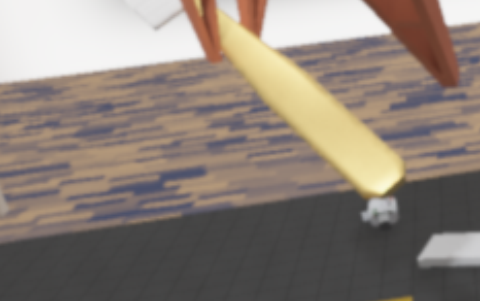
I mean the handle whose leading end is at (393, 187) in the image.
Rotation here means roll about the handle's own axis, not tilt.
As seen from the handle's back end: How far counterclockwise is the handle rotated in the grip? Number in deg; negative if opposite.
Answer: -29

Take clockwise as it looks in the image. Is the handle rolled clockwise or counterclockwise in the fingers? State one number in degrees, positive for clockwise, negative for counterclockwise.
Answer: -29
